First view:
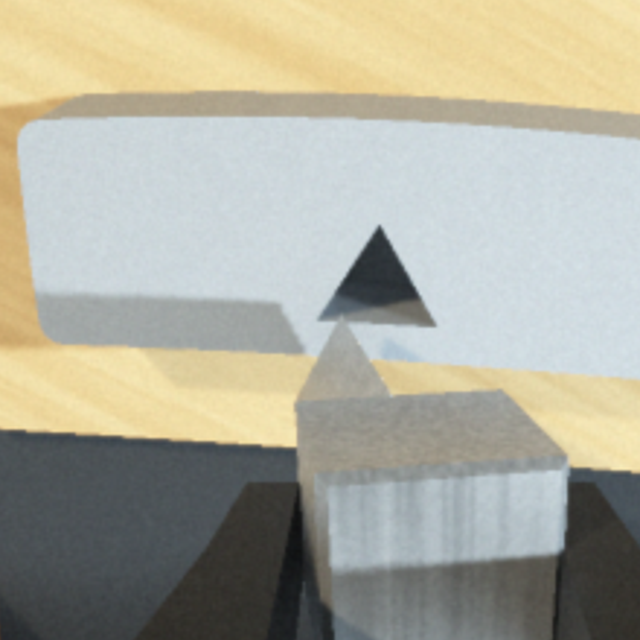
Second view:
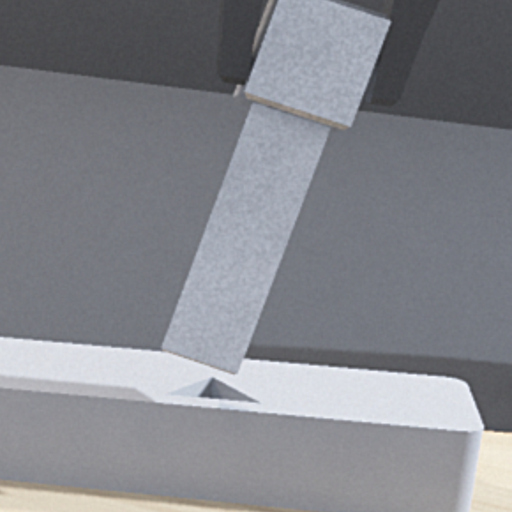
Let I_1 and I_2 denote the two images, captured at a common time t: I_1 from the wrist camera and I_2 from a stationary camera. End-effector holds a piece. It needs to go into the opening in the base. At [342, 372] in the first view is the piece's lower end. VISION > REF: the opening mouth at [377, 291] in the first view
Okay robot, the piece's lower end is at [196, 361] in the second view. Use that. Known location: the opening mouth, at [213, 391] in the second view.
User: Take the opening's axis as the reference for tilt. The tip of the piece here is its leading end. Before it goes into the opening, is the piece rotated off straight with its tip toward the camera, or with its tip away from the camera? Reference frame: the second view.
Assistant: It's rotated with its tip toward the camera.

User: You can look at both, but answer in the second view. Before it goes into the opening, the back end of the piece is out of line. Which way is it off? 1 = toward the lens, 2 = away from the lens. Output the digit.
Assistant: 2

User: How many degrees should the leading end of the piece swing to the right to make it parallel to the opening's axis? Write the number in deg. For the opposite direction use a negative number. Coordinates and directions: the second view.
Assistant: +13.4

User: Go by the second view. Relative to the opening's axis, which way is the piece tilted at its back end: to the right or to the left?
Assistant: right
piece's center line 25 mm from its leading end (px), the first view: [363, 415]
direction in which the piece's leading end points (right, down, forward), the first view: [-0.17, -0.36, 0.92]
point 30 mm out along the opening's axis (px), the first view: [356, 373]

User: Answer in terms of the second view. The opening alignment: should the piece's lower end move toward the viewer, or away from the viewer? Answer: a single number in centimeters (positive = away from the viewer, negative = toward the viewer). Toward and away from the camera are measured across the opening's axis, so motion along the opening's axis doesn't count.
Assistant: +1.09

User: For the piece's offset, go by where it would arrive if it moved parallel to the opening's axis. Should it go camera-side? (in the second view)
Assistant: No.
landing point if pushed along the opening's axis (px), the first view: [349, 347]
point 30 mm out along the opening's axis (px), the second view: [229, 256]
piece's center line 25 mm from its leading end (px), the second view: [238, 249]
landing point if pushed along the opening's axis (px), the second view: [191, 403]

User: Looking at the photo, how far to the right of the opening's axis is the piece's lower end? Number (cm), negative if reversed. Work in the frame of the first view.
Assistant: -0.21

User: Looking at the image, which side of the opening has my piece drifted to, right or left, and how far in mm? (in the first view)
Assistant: Left, 2.1 mm
